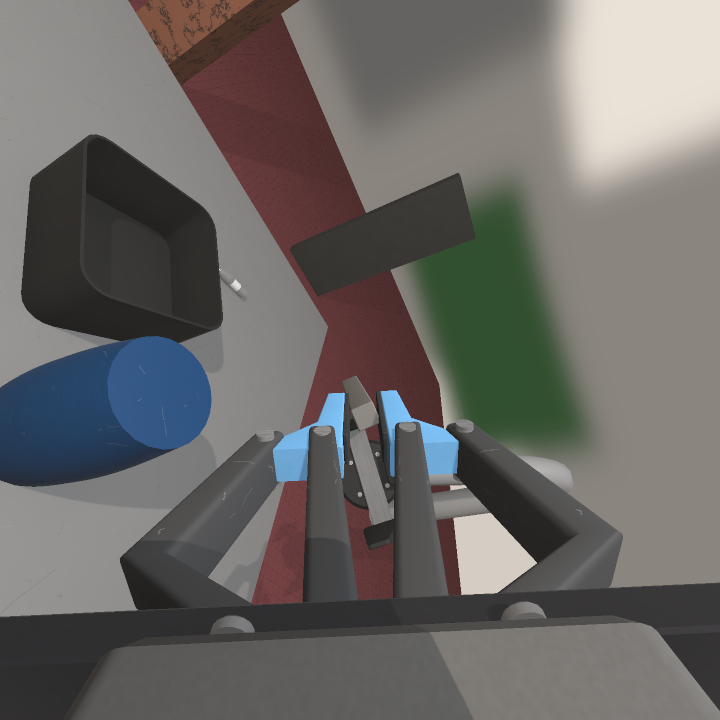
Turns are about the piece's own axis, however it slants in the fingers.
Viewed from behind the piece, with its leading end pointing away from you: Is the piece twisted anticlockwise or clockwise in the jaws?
anticlockwise
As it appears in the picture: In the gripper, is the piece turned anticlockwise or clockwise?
anticlockwise
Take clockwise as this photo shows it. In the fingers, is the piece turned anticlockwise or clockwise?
anticlockwise
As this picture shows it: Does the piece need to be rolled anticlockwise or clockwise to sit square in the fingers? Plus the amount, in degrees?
20.0 deg clockwise
